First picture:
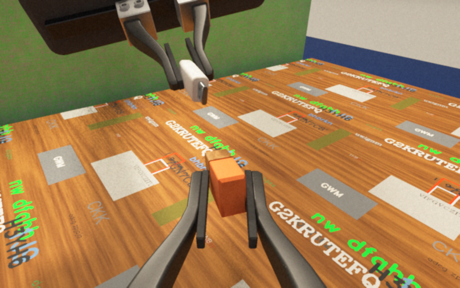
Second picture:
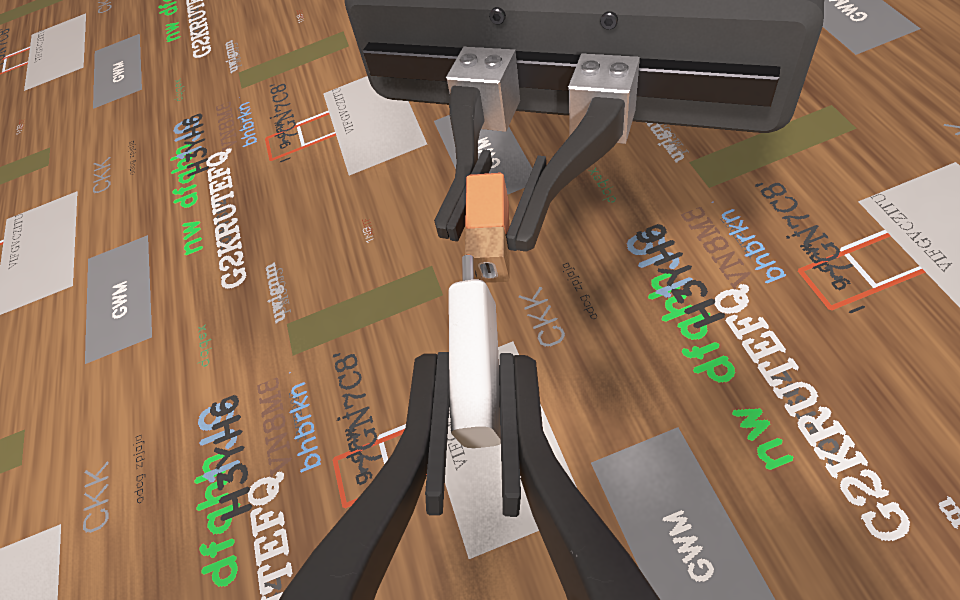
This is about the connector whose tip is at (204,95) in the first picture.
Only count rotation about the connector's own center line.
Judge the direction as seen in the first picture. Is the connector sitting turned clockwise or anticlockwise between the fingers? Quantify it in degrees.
16° clockwise
